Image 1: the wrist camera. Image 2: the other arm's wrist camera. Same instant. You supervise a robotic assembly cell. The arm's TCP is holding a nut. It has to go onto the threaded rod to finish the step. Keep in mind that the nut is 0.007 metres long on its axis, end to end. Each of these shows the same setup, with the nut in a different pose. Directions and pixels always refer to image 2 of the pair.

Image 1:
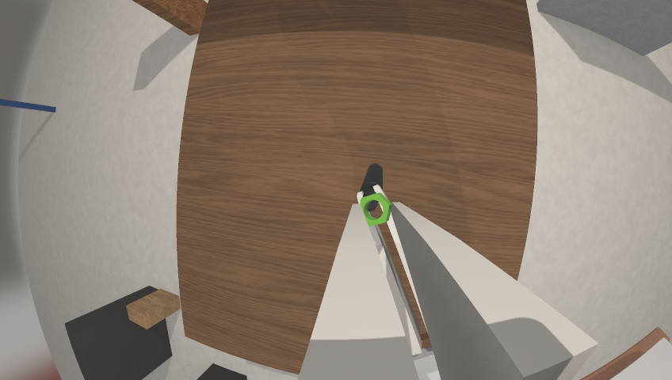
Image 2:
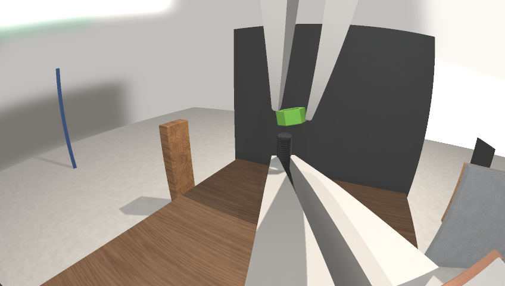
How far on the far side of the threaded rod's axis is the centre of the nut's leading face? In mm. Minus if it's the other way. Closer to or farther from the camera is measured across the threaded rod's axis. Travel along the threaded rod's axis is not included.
-1

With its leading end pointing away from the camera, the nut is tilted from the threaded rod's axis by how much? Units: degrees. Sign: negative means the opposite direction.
-13.8

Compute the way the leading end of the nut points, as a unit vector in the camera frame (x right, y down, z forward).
[0.19, 0.96, 0.21]

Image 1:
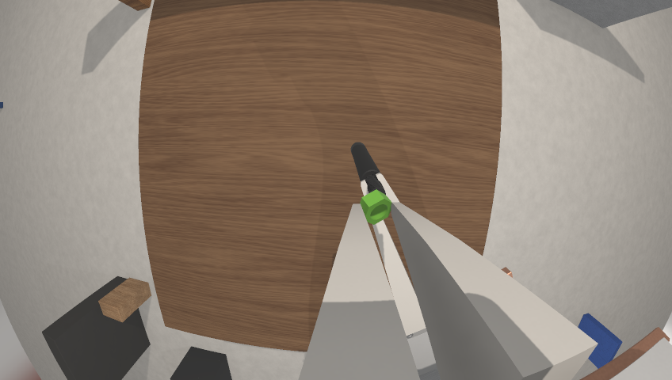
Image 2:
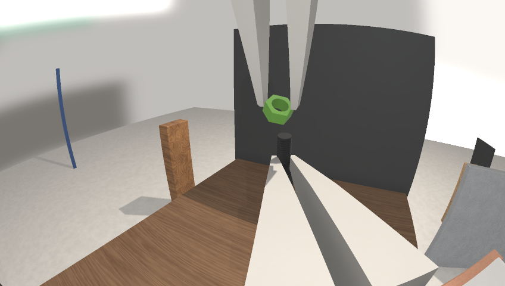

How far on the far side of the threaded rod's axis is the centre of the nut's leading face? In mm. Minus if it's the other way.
2

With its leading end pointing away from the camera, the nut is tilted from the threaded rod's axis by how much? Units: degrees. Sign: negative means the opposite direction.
26.1

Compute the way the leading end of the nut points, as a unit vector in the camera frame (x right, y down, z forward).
[-0.18, 0.55, 0.81]

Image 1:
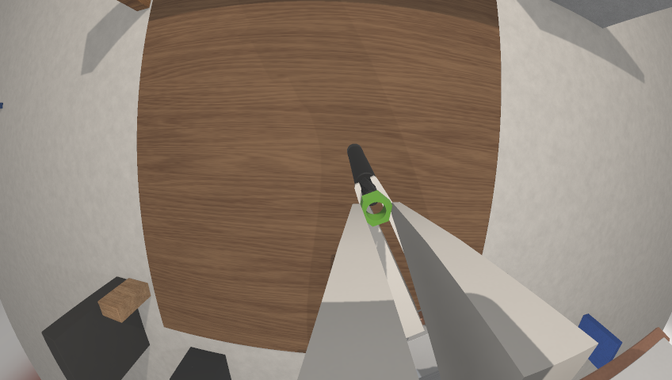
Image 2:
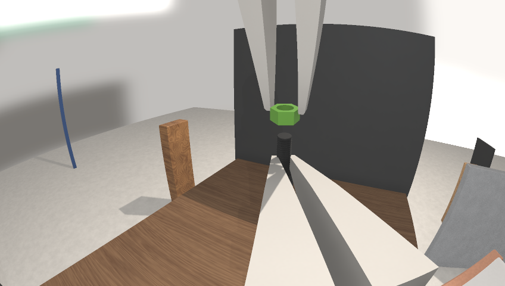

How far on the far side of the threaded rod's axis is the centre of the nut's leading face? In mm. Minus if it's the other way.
0

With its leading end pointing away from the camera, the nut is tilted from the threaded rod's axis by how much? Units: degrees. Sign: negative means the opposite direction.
0.0

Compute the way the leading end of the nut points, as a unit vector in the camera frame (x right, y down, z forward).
[0.04, 0.88, 0.47]

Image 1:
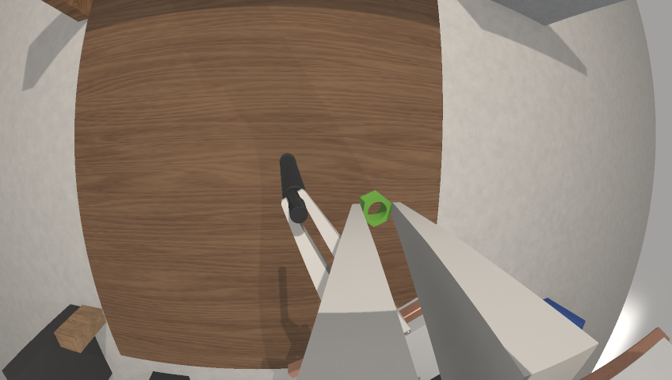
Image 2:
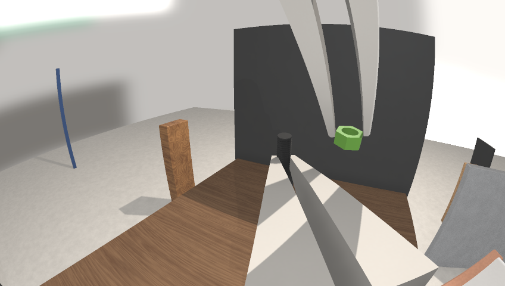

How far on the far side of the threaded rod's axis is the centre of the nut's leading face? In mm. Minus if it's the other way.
-2

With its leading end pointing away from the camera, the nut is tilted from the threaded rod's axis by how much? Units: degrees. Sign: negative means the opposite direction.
0.1

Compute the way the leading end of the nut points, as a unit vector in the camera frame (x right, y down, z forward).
[0.02, 0.88, 0.48]

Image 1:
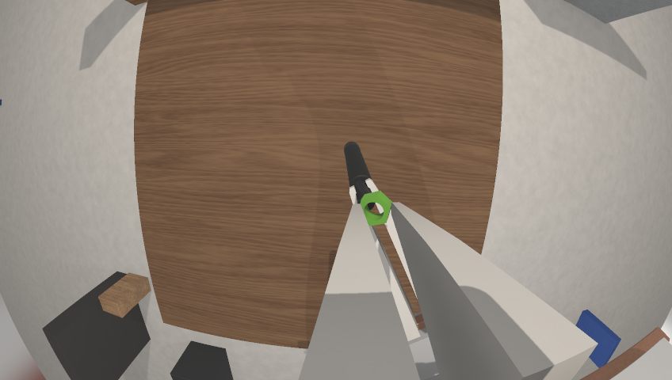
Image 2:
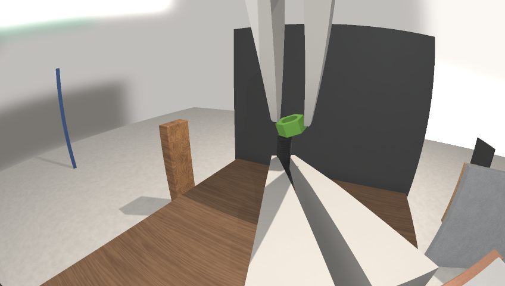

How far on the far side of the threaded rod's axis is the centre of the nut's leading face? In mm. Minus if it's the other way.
-1

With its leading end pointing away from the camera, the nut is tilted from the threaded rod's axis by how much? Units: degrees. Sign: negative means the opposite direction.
-4.9

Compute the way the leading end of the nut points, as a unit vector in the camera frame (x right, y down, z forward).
[0.34, 0.88, 0.32]

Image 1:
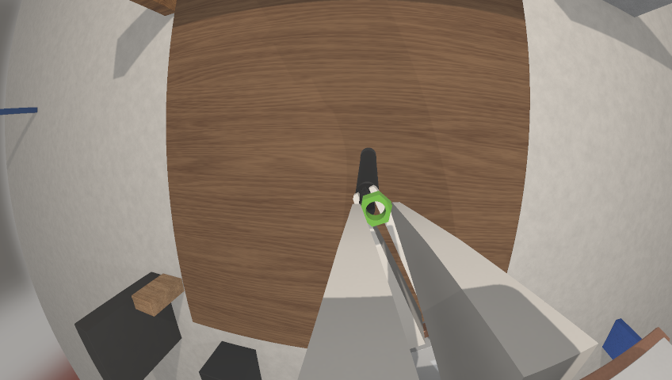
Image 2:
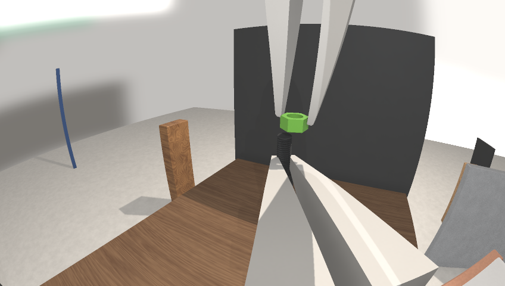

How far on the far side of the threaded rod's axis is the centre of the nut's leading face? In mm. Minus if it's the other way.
2

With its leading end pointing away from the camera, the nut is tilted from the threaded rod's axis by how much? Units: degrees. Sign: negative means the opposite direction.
-5.3

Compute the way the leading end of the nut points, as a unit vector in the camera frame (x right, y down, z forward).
[0.00, 0.92, 0.39]
